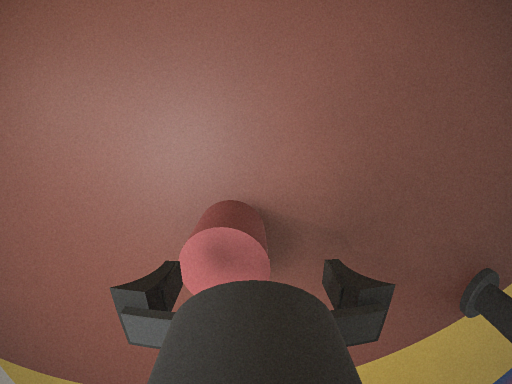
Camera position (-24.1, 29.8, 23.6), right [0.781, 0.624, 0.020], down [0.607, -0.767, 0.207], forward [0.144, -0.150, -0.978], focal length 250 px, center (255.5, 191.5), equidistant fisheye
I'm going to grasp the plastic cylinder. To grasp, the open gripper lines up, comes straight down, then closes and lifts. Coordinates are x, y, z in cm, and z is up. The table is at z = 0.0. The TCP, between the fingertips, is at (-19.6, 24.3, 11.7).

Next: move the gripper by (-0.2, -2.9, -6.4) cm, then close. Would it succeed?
Yes.

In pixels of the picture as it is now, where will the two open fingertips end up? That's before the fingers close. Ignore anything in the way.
(180, 255) and (276, 256)

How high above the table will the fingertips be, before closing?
5.3 cm

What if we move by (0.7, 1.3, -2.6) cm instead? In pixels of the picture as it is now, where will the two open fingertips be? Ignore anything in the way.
(210, 246) and (332, 243)

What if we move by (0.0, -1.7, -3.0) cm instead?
(179, 267) and (294, 268)

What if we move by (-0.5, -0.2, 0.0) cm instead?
(171, 270) and (313, 269)

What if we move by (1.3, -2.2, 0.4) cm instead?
(179, 311) and (313, 311)
